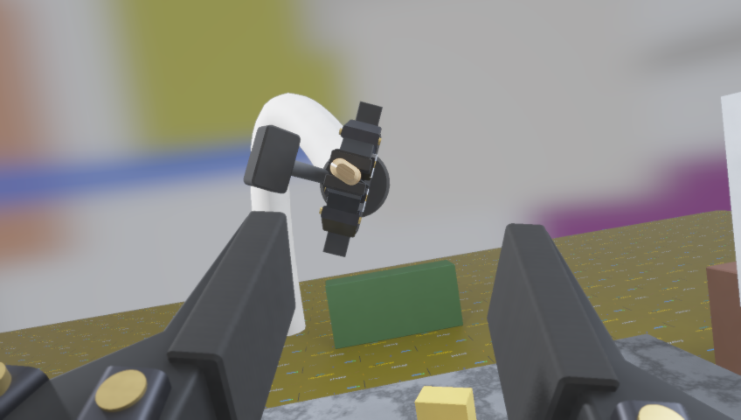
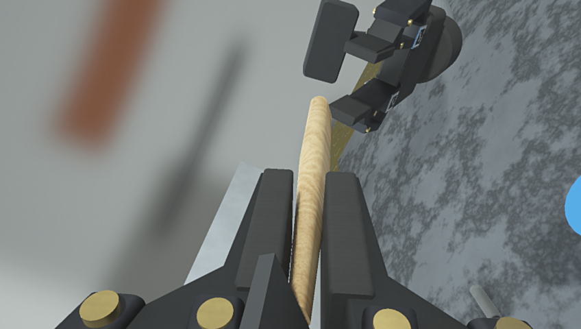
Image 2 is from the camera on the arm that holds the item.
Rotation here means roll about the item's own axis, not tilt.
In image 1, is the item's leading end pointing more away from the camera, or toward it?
Toward
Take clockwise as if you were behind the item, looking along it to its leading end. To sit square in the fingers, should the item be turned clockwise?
Yes
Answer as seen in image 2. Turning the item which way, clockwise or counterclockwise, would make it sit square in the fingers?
Clockwise
